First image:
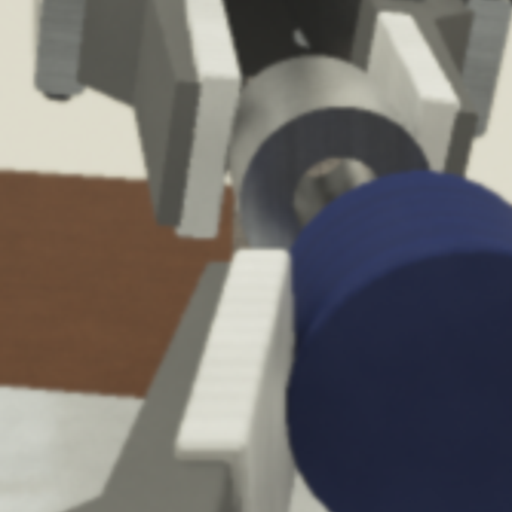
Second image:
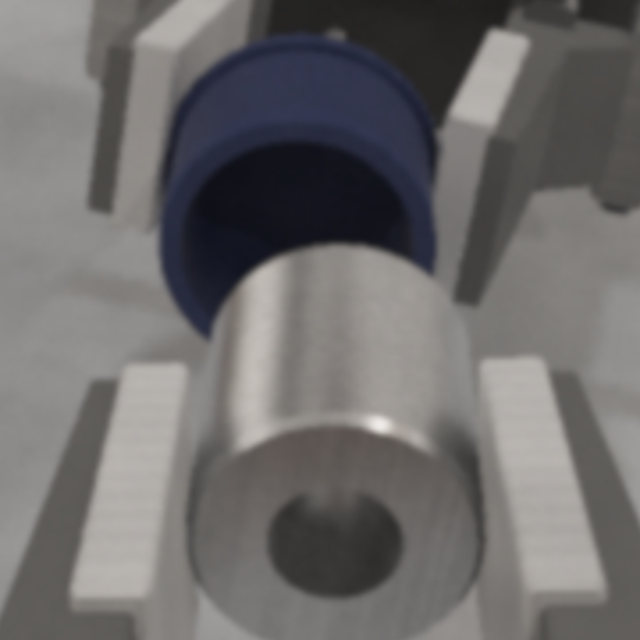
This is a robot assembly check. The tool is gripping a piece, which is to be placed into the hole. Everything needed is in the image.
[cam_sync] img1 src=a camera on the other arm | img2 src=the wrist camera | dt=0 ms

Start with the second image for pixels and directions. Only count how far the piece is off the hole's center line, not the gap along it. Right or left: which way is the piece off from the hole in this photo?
It's off to the right.

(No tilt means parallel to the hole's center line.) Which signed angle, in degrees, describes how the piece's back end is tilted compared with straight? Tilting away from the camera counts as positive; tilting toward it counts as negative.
+4°

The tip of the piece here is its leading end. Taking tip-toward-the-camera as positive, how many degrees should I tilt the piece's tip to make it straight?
-4 degrees
